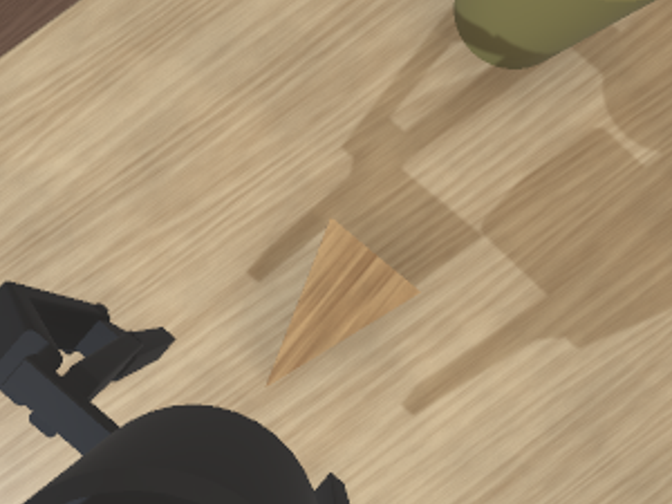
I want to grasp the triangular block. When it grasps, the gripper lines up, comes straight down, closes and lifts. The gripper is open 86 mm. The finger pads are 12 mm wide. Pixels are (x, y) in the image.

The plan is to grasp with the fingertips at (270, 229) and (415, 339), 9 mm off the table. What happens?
It's held firmly, and lifts cleanly.
